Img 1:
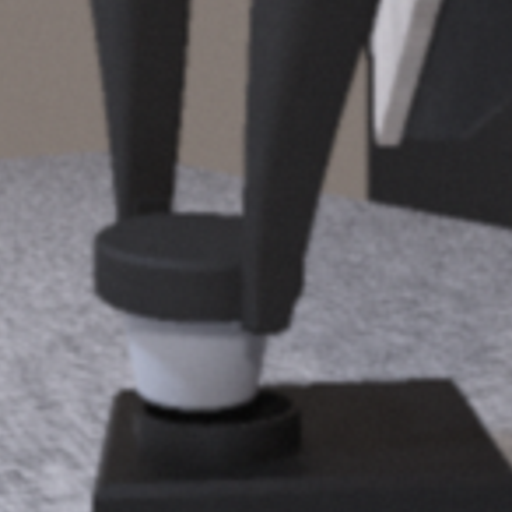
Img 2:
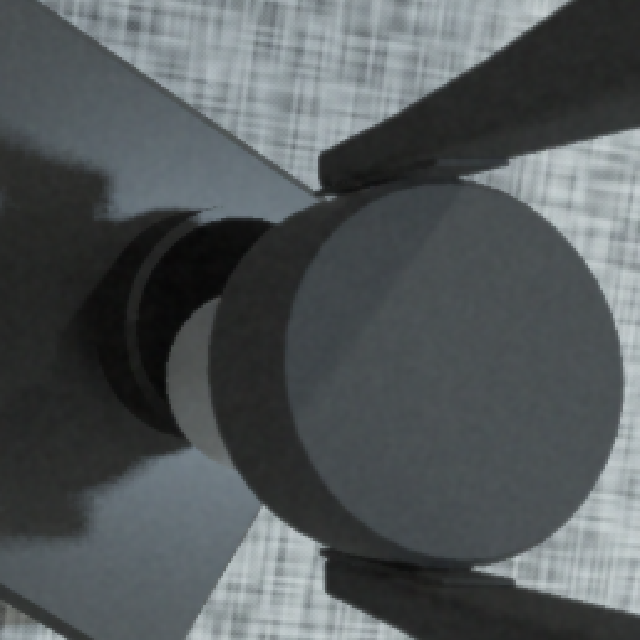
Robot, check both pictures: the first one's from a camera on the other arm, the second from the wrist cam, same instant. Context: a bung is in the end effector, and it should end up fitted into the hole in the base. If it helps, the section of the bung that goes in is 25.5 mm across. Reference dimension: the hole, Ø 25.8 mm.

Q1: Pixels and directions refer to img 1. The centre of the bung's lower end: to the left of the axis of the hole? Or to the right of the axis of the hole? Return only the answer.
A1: Left
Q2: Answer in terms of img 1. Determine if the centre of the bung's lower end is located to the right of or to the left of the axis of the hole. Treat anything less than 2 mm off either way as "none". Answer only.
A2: Left
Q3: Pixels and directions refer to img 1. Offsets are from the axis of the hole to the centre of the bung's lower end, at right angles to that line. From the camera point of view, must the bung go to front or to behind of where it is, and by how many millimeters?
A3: To front, 5 mm
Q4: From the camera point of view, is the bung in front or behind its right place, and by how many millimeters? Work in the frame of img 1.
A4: Behind, 5 mm
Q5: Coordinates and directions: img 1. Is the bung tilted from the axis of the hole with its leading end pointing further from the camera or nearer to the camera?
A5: Further
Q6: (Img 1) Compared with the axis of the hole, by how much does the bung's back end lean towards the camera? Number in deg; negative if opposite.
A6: 6
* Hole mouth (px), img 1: (218, 405)
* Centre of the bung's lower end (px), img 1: (197, 386)
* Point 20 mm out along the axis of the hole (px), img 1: (213, 289)
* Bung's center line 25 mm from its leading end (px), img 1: (199, 244)
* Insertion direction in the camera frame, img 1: [0.04, 0.95, 0.31]
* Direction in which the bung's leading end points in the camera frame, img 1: [-0.01, 0.92, 0.40]
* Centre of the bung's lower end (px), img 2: (250, 381)
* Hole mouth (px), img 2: (239, 326)
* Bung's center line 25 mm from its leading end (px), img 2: (442, 370)
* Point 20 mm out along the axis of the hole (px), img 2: (378, 328)
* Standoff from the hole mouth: 2 mm
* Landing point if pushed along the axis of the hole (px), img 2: (238, 380)
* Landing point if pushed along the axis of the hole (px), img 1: (198, 398)
